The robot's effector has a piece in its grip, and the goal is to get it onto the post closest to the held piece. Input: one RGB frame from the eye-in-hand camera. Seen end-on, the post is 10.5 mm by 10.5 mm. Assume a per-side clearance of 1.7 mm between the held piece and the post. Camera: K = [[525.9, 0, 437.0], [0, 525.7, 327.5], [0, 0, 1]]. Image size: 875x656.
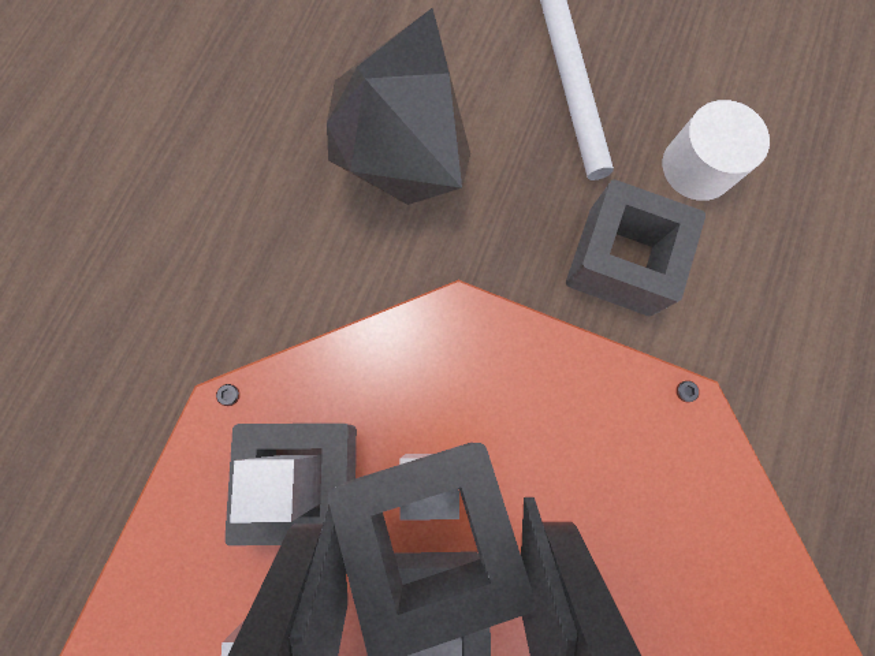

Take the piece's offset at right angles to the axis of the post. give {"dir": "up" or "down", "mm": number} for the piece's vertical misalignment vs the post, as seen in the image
{"dir": "down", "mm": 6.9}
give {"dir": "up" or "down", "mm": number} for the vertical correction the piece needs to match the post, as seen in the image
{"dir": "up", "mm": 6.9}
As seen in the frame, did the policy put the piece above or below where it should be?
Below
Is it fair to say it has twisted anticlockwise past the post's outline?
Yes
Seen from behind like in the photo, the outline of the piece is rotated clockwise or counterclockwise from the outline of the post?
counterclockwise
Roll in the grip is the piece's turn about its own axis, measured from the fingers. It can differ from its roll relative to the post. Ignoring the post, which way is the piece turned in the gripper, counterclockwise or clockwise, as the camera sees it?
It's turned counterclockwise in the gripper.
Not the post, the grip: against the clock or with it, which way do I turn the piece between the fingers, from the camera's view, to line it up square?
with
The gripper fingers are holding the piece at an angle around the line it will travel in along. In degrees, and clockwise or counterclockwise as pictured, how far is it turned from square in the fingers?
17 degrees, counterclockwise
